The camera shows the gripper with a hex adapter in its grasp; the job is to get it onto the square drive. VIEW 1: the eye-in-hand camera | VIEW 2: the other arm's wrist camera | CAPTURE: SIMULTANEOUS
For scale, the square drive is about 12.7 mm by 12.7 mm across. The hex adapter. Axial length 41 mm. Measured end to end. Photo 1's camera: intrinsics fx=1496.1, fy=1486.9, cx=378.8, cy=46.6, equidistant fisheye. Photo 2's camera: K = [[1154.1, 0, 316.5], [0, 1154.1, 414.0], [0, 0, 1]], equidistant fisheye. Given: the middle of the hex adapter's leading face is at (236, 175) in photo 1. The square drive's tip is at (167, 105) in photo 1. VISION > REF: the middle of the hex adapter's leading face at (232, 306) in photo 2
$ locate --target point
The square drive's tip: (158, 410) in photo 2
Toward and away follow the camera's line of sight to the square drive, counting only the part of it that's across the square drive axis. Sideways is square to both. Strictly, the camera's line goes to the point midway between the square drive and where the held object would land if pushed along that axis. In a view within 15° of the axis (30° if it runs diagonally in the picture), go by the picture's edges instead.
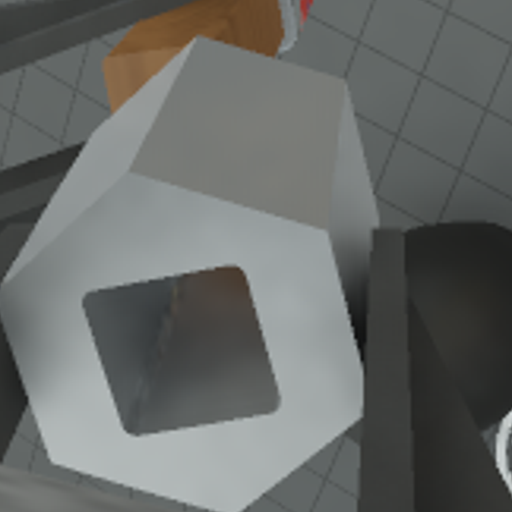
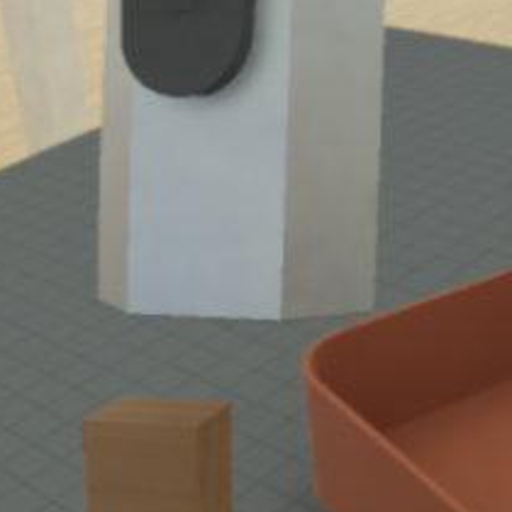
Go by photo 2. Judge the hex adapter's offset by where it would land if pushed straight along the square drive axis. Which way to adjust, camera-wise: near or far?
Near.
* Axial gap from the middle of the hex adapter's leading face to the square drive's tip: 10.1 mm
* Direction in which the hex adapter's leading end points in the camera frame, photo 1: [0.01, -0.26, 0.97]
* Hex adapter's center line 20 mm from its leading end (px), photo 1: (213, 250)
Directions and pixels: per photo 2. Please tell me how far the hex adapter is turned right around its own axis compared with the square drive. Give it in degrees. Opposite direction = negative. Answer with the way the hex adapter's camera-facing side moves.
+4
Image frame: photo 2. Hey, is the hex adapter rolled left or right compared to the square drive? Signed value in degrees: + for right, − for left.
+4
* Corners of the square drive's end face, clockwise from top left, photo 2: (79, 420), (124, 395), (233, 401), (197, 426)
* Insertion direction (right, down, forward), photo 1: [0.05, -0.24, 0.97]
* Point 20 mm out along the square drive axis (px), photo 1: (129, 162)
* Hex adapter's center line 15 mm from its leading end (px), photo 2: (235, 168)
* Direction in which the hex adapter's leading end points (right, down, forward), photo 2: [-0.03, 0.98, 0.19]
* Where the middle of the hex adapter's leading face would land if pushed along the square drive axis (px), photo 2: (232, 397)
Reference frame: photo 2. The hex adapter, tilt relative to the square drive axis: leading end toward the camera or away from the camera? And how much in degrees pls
1° toward
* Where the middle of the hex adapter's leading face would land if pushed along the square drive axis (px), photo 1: (248, 145)
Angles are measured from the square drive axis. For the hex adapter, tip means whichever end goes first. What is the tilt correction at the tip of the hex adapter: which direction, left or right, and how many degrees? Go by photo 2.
Right, 2°
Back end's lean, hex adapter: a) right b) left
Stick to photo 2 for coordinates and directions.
a
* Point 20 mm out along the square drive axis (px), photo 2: (155, 219)
